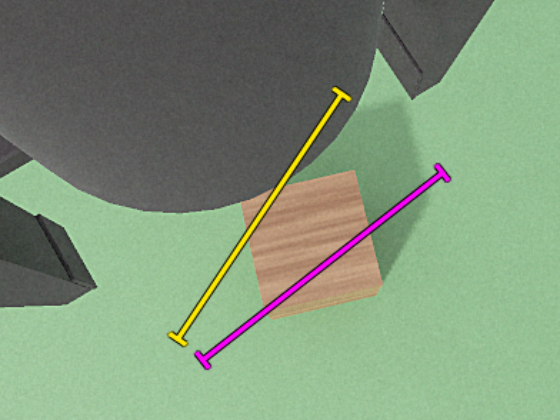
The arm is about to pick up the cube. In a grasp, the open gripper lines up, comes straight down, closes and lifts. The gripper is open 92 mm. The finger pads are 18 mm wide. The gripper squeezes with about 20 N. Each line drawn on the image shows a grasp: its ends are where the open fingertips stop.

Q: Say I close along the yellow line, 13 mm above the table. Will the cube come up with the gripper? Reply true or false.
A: false
